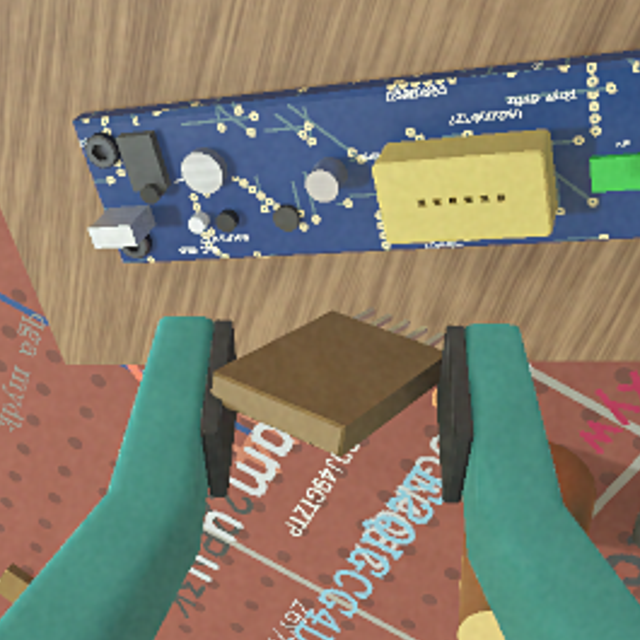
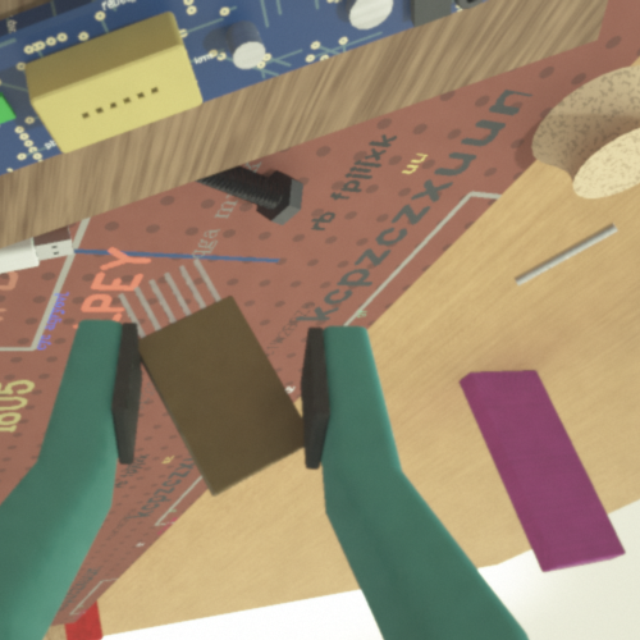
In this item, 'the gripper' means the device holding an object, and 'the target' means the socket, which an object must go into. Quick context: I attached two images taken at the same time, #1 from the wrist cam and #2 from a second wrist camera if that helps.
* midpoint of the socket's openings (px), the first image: (460, 200)

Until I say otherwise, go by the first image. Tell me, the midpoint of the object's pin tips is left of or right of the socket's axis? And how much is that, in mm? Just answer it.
0.7 mm right
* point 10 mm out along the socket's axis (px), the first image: (448, 230)
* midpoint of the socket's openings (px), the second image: (119, 103)
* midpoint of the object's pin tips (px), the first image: (415, 325)
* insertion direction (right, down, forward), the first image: [0.29, -0.55, 0.79]
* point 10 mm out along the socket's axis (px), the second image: (130, 146)

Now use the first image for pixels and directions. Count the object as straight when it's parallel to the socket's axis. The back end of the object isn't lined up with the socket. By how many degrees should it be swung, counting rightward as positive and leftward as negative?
+18°

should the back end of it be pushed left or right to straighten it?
right

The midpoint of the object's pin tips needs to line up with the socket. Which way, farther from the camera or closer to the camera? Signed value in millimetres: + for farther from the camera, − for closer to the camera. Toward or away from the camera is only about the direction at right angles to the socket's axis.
+0.4
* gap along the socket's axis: 36.4 mm
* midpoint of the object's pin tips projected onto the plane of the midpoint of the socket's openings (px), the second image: (115, 105)

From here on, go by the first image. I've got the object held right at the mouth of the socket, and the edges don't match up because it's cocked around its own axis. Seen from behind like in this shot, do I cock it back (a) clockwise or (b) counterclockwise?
b
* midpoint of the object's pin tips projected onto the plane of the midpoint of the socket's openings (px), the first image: (465, 200)
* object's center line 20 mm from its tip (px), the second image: (222, 392)

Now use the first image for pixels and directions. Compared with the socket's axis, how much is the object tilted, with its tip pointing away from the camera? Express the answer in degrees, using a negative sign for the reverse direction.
+9
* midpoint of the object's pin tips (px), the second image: (158, 277)
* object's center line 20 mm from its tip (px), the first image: (336, 375)

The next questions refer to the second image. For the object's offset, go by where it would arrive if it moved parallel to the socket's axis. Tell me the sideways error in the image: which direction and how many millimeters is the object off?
Left, 0.8 mm

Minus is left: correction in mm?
0.8 mm
